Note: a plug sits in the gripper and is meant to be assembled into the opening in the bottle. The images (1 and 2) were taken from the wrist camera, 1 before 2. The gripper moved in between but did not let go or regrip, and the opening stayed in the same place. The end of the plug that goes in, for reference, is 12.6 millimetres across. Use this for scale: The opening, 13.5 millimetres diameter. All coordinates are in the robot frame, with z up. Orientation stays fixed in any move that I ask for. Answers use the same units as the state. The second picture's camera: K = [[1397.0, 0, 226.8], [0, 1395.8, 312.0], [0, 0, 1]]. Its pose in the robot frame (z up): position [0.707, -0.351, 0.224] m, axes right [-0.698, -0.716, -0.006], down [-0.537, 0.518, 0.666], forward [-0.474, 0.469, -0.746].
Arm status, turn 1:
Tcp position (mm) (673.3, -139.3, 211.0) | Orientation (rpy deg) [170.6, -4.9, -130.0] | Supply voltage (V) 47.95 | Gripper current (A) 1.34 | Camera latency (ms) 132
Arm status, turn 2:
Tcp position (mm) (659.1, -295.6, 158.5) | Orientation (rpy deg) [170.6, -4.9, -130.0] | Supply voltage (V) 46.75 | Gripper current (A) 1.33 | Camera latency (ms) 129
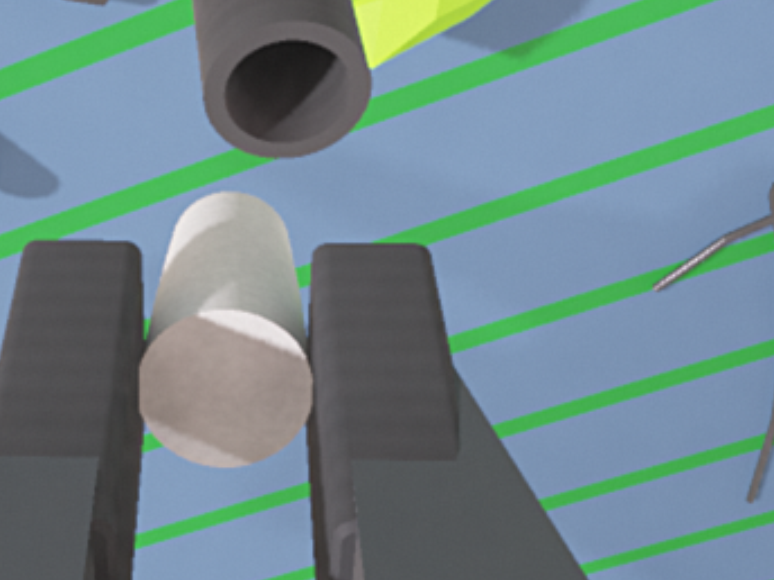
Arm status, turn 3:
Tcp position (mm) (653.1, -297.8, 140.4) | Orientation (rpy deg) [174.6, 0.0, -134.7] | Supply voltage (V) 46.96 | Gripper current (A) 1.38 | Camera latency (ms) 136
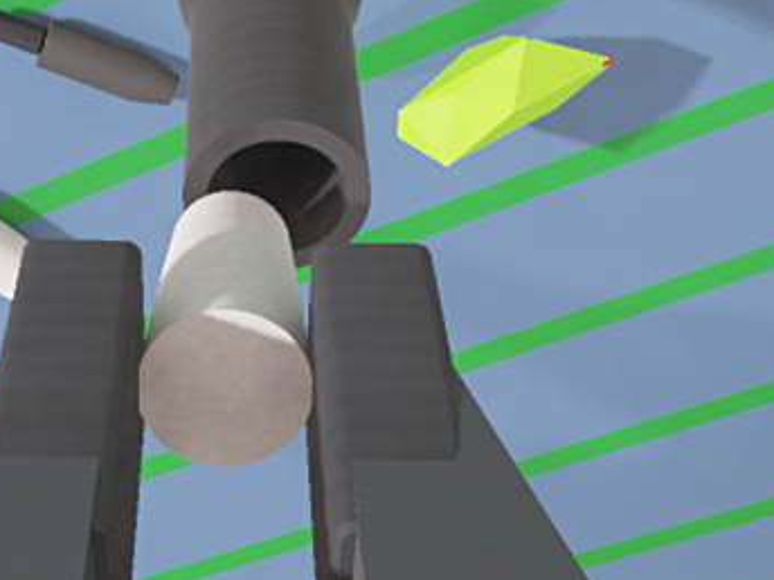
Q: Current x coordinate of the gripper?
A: 653.1 mm
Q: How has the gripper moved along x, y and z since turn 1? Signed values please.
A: (-20.2, -158.5, -70.6)
